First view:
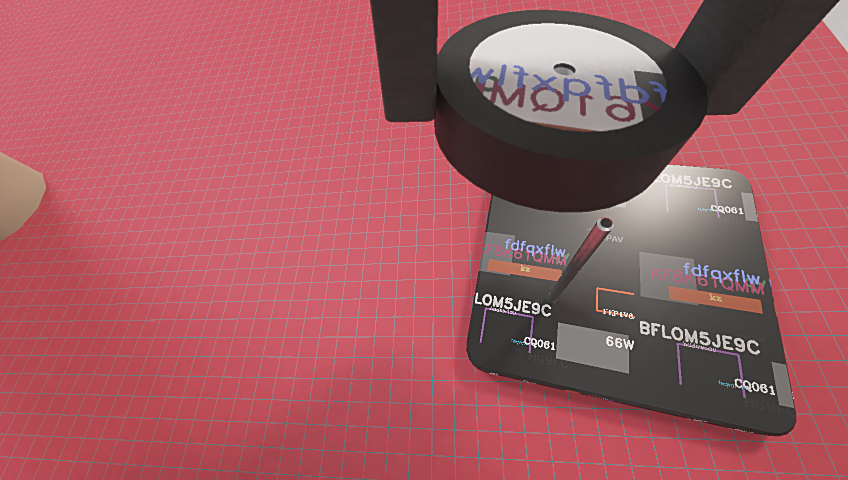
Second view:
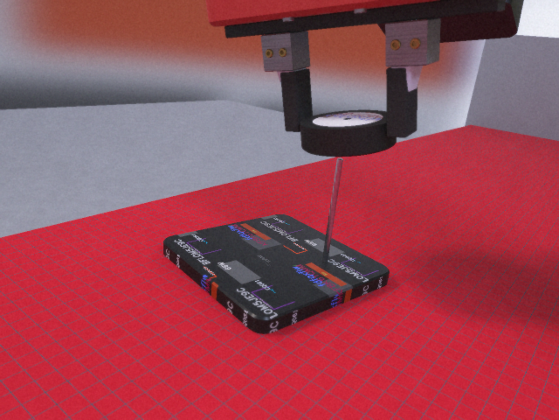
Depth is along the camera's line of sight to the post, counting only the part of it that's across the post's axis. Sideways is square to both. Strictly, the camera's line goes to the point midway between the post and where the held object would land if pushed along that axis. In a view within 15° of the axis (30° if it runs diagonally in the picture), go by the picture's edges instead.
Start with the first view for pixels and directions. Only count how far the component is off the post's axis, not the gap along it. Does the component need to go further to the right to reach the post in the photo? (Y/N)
Y
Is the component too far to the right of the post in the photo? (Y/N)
N
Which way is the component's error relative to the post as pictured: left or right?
Left
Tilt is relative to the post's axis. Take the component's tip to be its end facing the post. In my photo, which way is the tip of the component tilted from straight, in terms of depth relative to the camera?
Toward the camera
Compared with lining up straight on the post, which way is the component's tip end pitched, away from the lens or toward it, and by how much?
Toward the lens, 11°
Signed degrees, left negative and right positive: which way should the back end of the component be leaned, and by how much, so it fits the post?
-3°
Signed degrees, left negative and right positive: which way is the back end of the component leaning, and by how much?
+3°
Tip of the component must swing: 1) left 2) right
2
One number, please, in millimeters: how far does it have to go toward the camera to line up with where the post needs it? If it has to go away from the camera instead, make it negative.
+9.0 mm
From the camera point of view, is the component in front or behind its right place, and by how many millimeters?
Behind, 9.0 mm
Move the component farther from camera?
No
